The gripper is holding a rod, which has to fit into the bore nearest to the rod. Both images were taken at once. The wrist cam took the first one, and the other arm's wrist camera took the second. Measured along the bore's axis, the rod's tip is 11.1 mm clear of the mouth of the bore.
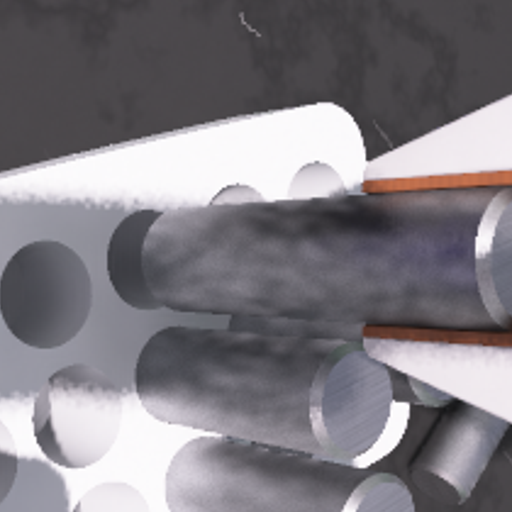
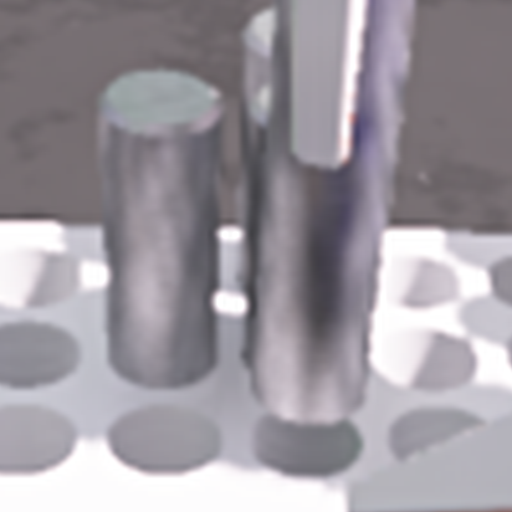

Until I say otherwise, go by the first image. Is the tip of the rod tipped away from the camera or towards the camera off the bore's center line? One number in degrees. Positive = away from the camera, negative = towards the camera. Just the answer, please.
1
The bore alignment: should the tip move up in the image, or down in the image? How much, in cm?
0.0 cm
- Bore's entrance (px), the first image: [149, 259]
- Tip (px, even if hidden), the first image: [180, 259]
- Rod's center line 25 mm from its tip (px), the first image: [261, 259]
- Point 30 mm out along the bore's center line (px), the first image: [241, 260]
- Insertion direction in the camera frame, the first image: [-0.75, -0.01, 0.66]
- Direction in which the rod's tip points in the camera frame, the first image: [-0.74, -0.01, 0.68]
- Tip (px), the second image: [308, 392]
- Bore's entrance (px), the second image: [305, 441]
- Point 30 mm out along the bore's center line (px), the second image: [314, 303]
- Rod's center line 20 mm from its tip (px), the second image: [317, 298]
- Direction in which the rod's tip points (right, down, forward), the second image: [-0.11, 0.70, 0.70]
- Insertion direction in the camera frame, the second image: [-0.09, 0.71, 0.70]
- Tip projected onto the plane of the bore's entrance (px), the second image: [305, 441]
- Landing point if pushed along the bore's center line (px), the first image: [149, 259]
